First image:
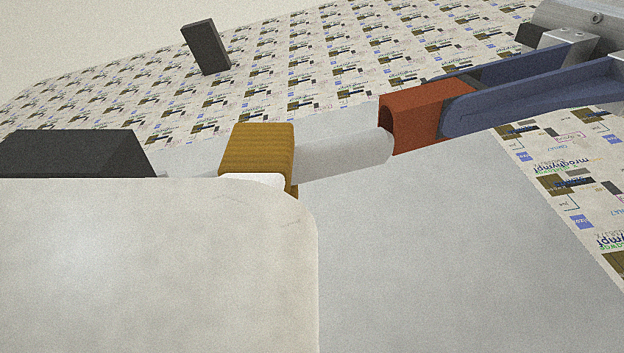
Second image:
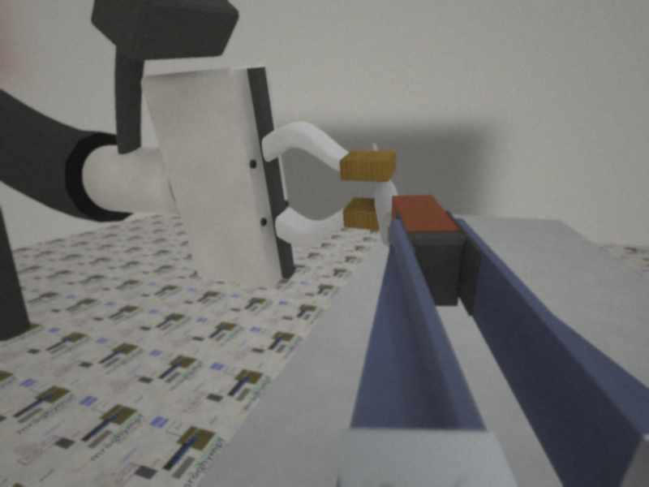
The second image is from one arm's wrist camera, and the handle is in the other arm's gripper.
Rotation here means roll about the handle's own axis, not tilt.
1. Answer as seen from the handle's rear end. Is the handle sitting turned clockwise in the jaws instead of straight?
no
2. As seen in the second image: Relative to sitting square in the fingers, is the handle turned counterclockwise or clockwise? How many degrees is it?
clockwise, 2.2°
